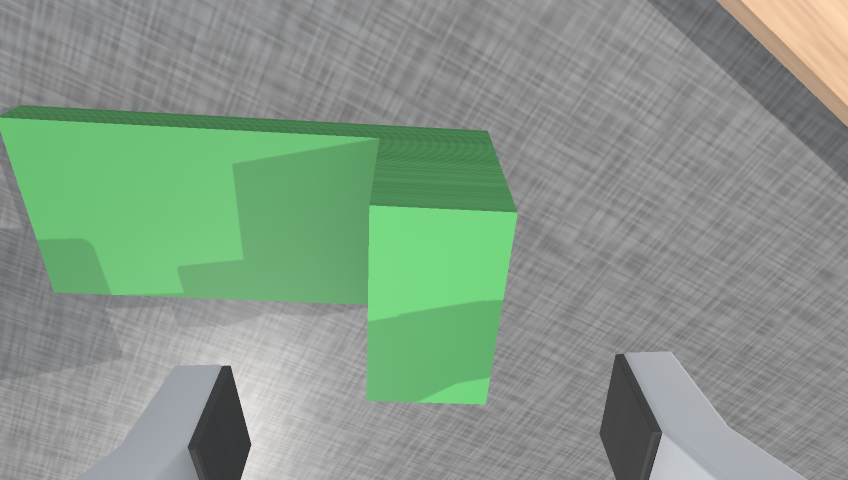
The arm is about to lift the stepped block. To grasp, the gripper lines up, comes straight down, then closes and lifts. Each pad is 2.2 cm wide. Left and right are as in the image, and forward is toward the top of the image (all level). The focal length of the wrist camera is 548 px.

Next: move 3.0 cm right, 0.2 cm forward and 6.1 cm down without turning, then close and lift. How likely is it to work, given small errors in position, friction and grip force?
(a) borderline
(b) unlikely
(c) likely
b

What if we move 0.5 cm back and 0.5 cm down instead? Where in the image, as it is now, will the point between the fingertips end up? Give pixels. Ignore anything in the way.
(424, 399)

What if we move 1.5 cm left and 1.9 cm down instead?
(358, 339)

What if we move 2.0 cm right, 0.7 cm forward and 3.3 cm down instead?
(505, 276)

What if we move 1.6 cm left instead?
(342, 401)
